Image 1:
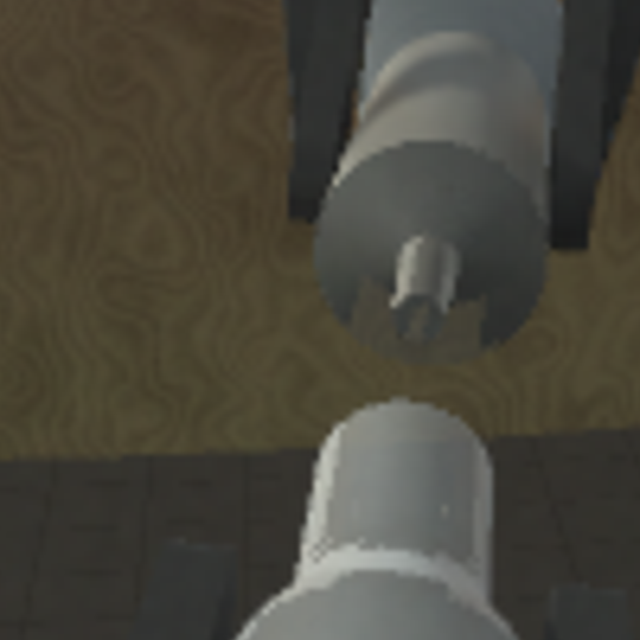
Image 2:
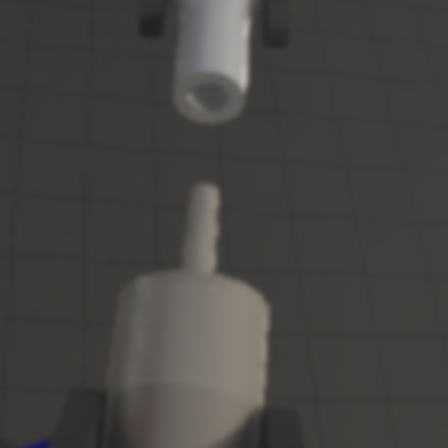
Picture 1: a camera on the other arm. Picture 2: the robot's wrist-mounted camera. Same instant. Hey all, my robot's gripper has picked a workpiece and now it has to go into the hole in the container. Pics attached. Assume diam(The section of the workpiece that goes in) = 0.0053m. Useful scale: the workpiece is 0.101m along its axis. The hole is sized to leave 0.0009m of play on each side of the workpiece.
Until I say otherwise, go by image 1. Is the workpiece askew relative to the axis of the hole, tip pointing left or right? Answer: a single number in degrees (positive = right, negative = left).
-1
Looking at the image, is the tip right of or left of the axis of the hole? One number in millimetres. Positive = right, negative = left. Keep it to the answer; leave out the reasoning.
-0.3
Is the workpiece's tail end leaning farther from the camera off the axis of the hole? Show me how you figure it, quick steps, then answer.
Tip at [418, 318]
50 mm back along its center line: [444, 183]
If it were straight, that would be at [439, 132]
The difference has a component of 48.9 px farther from the camera
At about 9.06 px/mm, that's 48.9 / 9.06 = 5.4 mm
Its tail end leans asin(5.4 / 50) = 6° that way, so its tip points closer to the camera
So: Yes
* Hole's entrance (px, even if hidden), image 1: [404, 479]
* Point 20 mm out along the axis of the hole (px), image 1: [416, 367]
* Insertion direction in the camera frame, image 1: [0.00, 0.16, -0.99]
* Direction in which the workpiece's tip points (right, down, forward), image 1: [-0.01, 0.05, -1.00]
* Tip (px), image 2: [204, 191]
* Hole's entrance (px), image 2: [209, 97]
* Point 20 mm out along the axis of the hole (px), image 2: [203, 184]
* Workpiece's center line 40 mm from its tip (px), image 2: [181, 432]
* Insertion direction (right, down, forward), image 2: [0.05, -0.66, 0.75]
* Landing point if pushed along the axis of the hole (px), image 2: [211, 87]
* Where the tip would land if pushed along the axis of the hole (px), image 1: [404, 446]
